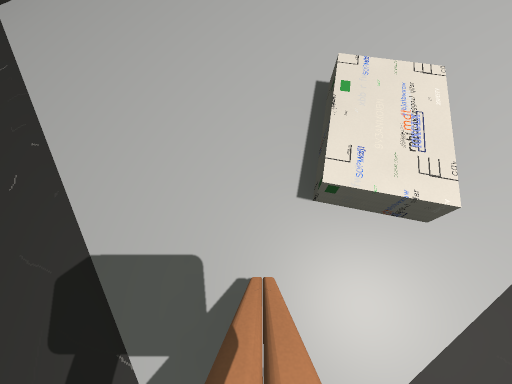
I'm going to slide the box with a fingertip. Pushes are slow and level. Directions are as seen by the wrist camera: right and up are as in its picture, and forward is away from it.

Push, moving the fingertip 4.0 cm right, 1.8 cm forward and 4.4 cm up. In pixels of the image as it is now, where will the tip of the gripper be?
(351, 169)

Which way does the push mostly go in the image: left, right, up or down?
up

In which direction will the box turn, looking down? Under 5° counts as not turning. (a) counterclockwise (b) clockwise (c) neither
c

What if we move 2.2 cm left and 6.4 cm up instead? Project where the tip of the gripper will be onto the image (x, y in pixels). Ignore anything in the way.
(202, 110)
